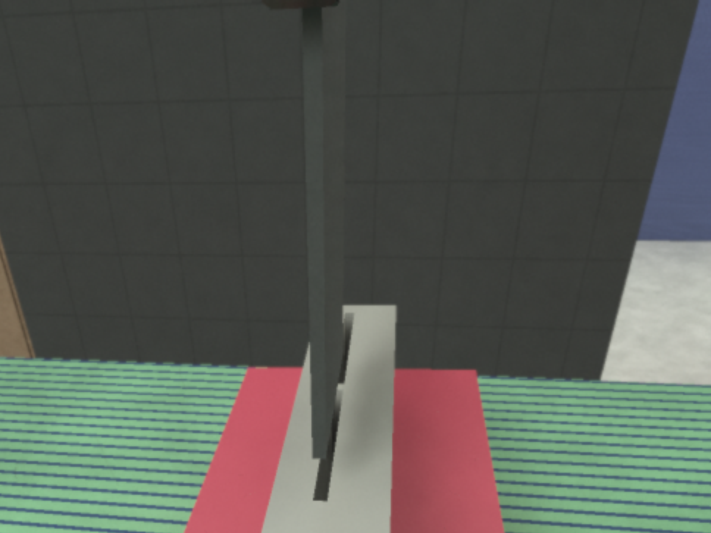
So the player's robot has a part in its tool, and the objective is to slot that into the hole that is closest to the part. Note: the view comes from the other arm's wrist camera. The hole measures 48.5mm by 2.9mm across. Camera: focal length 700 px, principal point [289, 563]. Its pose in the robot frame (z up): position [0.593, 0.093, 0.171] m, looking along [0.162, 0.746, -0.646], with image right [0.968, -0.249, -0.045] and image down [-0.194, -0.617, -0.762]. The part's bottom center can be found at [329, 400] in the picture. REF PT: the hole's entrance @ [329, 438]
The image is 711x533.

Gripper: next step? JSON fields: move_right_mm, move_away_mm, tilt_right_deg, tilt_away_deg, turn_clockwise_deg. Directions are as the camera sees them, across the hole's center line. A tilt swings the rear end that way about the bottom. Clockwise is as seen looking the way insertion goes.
{"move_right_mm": 0.0, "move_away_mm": 0.1, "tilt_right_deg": 0, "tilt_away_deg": 0, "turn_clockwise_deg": 0}
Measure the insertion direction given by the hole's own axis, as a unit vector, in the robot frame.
[0.00, 0.00, -1.00]
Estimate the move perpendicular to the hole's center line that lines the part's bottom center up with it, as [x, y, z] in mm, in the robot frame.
[0.1, 0.1, 0.0]
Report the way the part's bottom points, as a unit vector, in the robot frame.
[-0.01, 0.00, -1.00]
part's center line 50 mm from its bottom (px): [328, 133]
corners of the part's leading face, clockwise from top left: [332, 354], [342, 354], [325, 459], [312, 459]
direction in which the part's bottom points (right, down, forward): [0.04, 0.77, 0.64]
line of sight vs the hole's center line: 60°
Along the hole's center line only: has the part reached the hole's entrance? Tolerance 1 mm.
no
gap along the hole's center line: 9 mm
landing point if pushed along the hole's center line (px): [329, 439]
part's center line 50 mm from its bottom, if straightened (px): [326, 133]
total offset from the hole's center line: 0 mm
